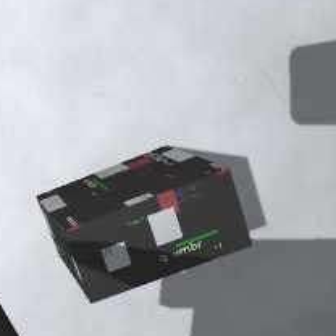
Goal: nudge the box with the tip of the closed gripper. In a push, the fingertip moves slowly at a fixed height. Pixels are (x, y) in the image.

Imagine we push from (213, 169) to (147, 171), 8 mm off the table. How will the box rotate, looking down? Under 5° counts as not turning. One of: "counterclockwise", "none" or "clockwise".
counterclockwise
